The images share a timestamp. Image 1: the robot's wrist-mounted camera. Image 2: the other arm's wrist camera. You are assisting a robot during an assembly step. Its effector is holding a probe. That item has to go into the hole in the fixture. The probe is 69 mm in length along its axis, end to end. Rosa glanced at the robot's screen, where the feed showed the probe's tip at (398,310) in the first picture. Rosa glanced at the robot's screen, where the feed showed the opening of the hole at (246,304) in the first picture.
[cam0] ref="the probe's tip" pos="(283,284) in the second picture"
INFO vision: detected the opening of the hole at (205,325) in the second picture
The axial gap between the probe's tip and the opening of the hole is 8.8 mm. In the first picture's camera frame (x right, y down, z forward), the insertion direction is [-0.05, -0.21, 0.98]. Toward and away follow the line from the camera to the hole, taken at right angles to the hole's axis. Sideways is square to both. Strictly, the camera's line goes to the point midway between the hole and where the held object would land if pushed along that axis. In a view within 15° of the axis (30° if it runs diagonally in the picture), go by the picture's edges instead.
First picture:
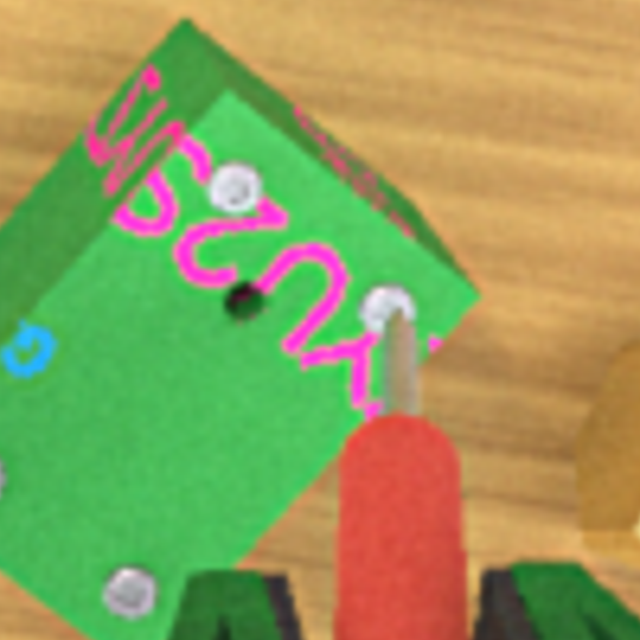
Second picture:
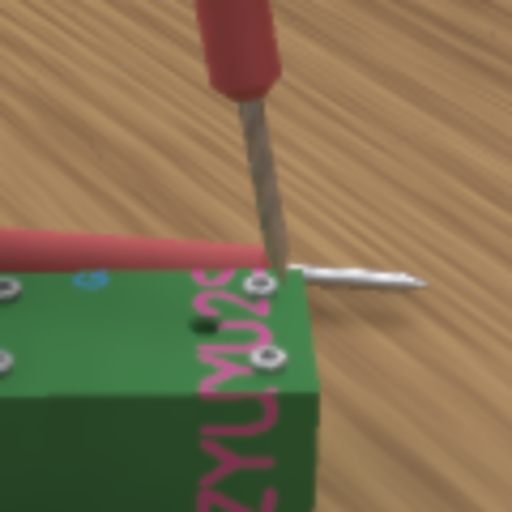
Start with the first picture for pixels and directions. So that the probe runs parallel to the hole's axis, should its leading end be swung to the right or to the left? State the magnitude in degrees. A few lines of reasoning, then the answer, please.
Leading end at (398,310)
30 mm back along its center line: (400,517)
If it were straight, that would be at (517,499)
The difference has a component of 110.4 px to the left
At about 15.99 px/mm, that's 110.4 / 15.99 = 6.9 mm
Its back end leans asin(6.9 / 30) = 13° that way, so its leading end points to the right
Answer: left, 13°
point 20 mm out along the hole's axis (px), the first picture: (298,415)
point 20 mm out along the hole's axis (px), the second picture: (206,171)
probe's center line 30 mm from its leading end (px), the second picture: (235,20)
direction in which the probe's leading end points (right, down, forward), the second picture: [0.20, 0.87, 0.45]
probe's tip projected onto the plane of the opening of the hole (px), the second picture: (281,350)
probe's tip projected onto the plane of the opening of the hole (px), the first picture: (370,267)

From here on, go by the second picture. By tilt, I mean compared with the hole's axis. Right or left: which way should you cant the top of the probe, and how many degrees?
Right, 11 degrees

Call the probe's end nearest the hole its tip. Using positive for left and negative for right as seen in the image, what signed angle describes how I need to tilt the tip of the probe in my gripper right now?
11°
